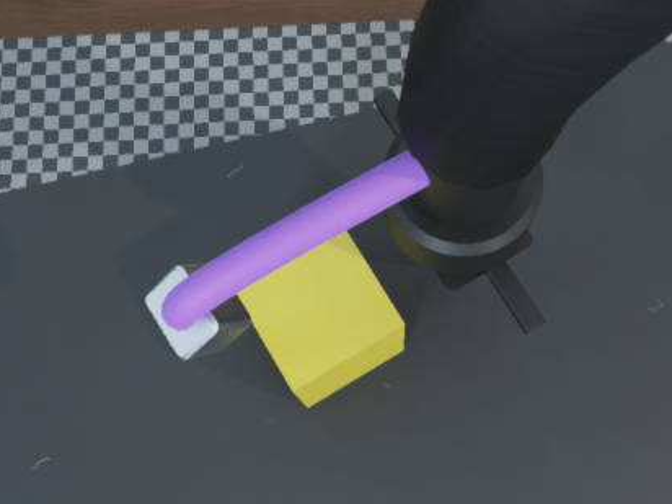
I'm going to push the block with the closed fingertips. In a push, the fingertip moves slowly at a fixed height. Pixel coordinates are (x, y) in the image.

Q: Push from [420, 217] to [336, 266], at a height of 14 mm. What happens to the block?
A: It slides, and turns counterclockwise by about 10° (seen from above).
